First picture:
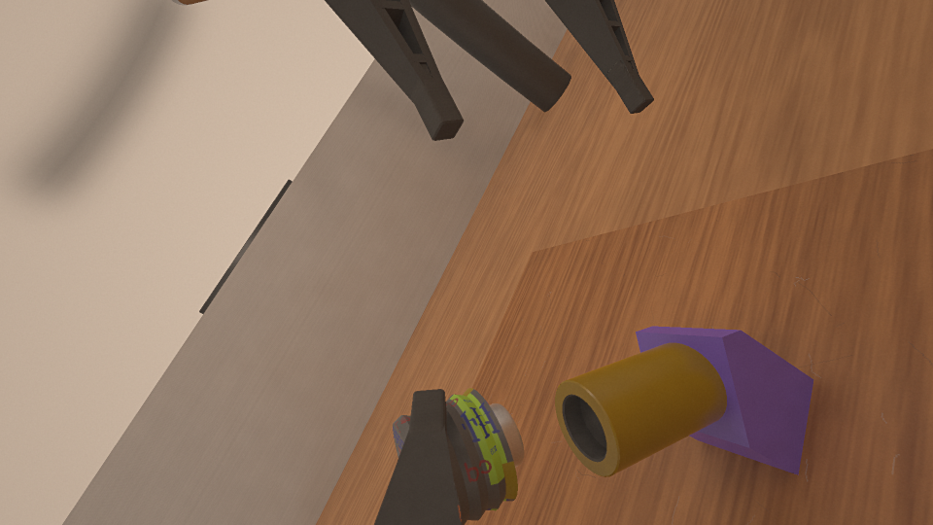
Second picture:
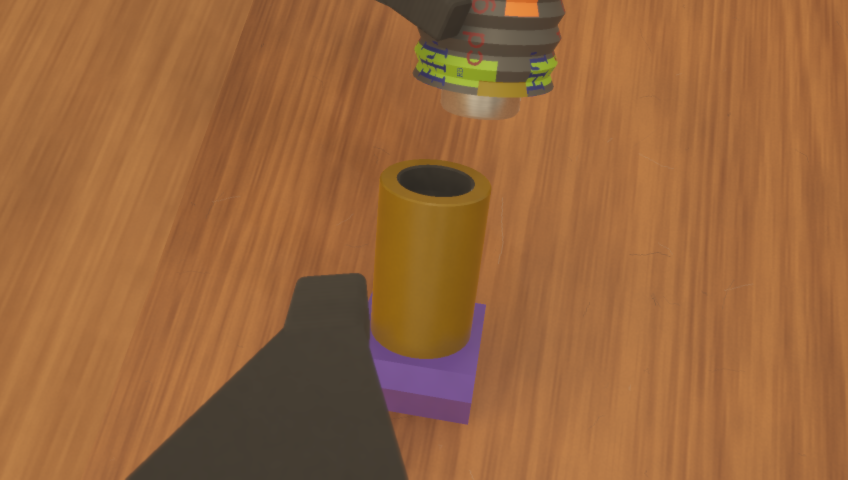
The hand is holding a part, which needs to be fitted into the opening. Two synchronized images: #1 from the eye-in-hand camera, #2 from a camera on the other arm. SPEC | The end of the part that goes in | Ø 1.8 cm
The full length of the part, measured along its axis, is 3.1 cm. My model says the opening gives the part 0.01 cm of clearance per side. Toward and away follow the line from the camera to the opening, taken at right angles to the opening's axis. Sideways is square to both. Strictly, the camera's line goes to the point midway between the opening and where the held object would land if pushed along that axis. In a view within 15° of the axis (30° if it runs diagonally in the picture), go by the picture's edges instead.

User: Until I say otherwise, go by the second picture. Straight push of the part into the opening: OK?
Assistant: No. Tilt the part's tail end 3° nearer to the camera, pivoting on its tip. Move the part 0.8 cm to the left and 0.4 cm further from the camera. Then slide it straight in.

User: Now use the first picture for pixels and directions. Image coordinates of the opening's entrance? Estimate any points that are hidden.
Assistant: x=582, y=427

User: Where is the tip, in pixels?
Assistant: x=507, y=432

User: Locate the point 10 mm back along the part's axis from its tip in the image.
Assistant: x=478, y=446

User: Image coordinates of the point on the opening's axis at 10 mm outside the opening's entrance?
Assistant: x=555, y=439

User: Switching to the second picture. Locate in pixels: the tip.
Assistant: x=479, y=108

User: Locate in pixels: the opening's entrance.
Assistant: x=435, y=180

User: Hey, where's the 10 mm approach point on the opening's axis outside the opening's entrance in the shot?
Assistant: x=439, y=141

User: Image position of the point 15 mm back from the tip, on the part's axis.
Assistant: x=487, y=41

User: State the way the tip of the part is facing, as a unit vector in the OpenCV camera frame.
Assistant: [-0.08, 0.90, 0.43]

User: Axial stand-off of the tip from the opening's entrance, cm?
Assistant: 2.0 cm

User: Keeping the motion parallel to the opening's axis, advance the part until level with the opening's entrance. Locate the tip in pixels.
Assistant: x=469, y=190

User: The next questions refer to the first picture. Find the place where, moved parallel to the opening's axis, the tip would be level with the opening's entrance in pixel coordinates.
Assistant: x=563, y=409
